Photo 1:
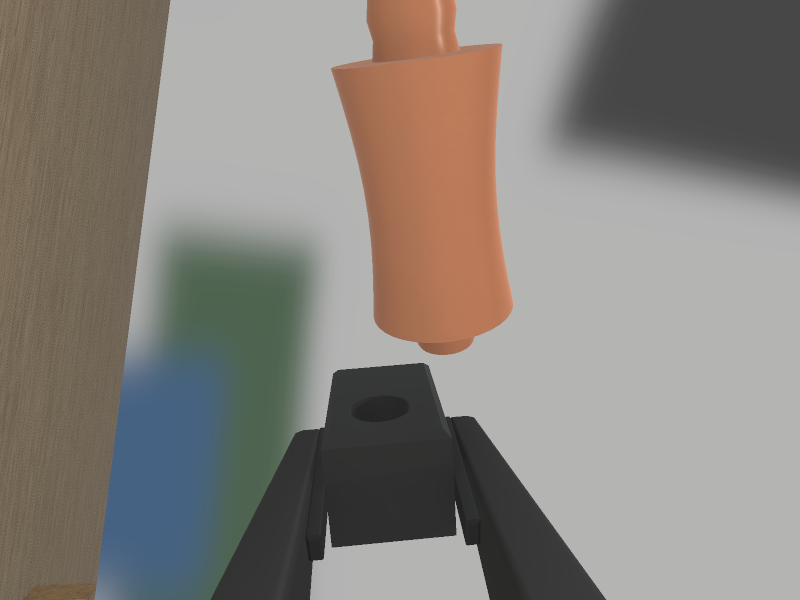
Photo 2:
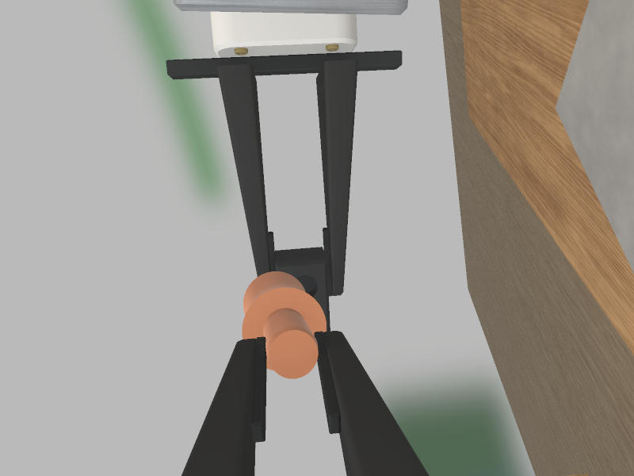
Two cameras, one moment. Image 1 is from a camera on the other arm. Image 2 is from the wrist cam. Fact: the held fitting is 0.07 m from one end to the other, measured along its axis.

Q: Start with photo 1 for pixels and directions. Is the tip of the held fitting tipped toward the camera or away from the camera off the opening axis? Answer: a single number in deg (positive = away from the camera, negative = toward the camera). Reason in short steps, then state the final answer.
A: If it were straight, the held fitting would be seen about 72° from end-on
It's seen about 59° from end-on
Its tail end leans 72 - 59 = 13° toward the camera, so its tip points away from the camera
Answer: +13
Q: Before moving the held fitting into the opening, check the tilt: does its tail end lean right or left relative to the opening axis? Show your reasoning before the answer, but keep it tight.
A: Tip at (445, 340)
50 mm back along its center line: (413, 31)
If it were straight, that would be at (431, 37)
The difference has a component of 22.2 px left
At about 6.78 px/mm, that's 22.2 / 6.78 = 3.3 mm
Its tail end leans asin(3.3 / 50) = 4° that way, so its tip points right
Answer: Left
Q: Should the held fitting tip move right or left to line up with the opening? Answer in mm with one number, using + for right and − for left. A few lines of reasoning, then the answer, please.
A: Tip at (445, 340), opening at (379, 408)
Gap along the axis ≈ 12.4 mm
Pushed straight in, it lands at (448, 404)
Its miss has a component of 69.2 px right
Scale that way ≈ 5.41 px/mm
Offset = 69.2 / 5.41 = 12.8 mm
Answer: -12.8
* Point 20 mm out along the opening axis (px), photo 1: (371, 303)
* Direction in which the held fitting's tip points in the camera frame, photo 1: [0.13, 0.89, 0.44]
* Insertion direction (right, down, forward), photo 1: [0.07, 0.97, 0.24]
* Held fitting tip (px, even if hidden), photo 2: (274, 299)
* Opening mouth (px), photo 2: (304, 287)
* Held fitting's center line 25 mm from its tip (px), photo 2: (279, 313)
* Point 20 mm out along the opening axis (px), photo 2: (308, 307)
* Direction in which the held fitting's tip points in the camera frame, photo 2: [-0.16, -0.04, 0.99]
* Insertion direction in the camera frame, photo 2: [-0.10, -0.26, 0.96]
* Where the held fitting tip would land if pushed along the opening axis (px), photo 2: (274, 288)
